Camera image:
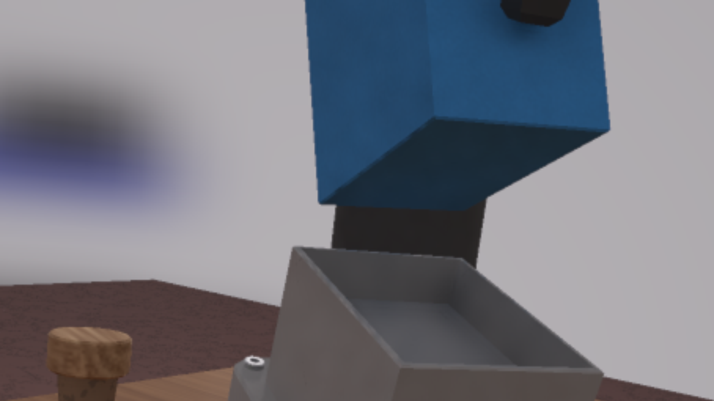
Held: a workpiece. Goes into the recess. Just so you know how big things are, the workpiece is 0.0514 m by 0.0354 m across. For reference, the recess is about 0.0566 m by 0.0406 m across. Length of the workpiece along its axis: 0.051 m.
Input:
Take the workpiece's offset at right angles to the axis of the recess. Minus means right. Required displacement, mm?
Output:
-3.8 mm

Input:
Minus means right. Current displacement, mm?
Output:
3.8 mm

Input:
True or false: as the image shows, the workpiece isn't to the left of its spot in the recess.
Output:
False

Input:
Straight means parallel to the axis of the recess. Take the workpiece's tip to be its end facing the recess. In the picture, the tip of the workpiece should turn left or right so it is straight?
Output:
left

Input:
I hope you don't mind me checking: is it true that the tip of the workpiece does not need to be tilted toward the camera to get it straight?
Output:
Yes

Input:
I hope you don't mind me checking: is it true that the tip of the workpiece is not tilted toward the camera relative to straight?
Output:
No
